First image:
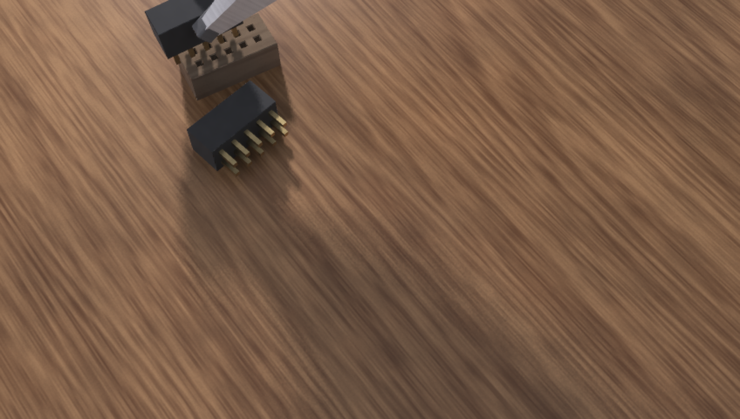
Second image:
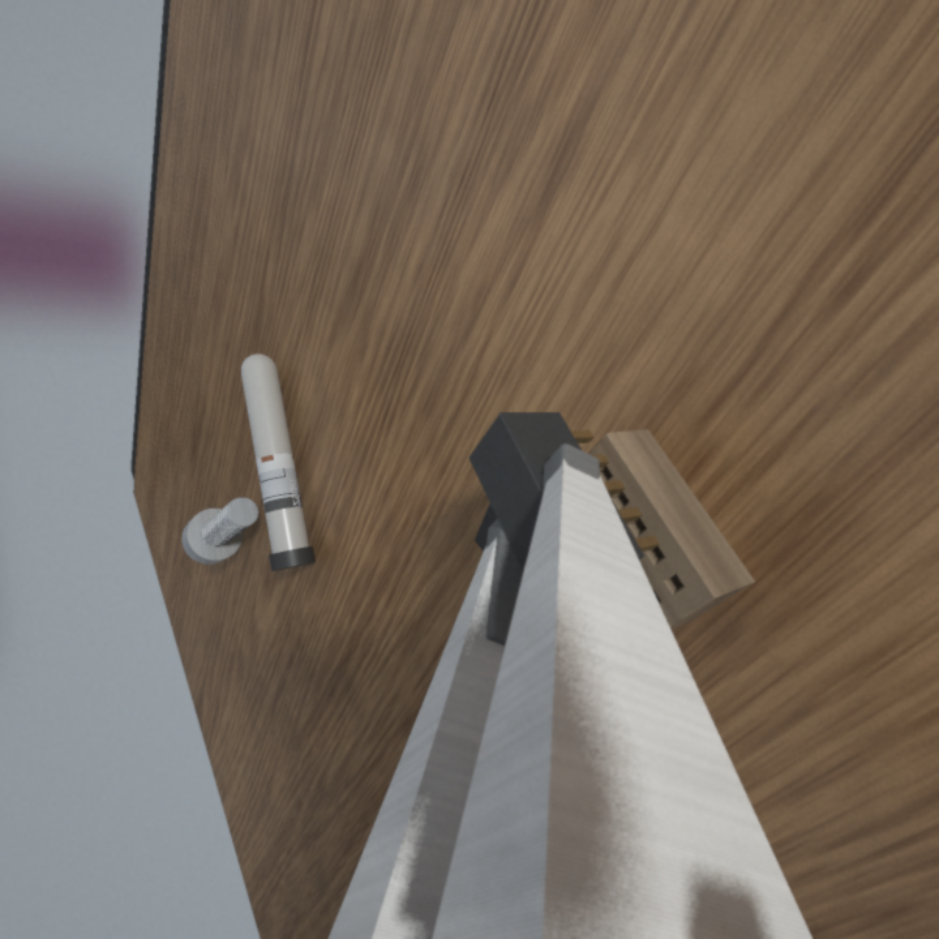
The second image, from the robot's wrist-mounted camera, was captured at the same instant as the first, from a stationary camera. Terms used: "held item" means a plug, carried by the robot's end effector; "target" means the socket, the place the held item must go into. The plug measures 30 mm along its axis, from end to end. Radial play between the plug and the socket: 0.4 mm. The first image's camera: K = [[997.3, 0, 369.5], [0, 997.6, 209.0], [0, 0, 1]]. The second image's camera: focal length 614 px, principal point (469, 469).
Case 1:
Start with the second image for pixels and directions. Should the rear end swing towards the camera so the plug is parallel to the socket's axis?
yes
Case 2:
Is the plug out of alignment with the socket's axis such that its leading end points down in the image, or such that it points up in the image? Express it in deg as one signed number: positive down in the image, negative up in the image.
+3
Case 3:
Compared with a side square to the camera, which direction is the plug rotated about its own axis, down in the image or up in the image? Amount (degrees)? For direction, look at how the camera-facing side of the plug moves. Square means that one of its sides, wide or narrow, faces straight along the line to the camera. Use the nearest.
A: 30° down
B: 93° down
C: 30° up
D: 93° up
C
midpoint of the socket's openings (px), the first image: (225, 45)
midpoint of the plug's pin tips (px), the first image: (203, 43)
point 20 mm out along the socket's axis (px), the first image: (219, 18)
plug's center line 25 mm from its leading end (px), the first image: (192, 11)
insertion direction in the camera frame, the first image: [0.02, 0.50, 0.86]
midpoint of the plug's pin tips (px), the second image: (610, 496)
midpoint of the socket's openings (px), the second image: (627, 534)
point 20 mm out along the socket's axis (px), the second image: (573, 548)
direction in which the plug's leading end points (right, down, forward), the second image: [0.82, -0.06, 0.57]
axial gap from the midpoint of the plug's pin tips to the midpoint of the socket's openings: 2.9 mm
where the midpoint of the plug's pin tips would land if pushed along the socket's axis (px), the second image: (618, 494)
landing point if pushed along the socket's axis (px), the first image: (204, 46)
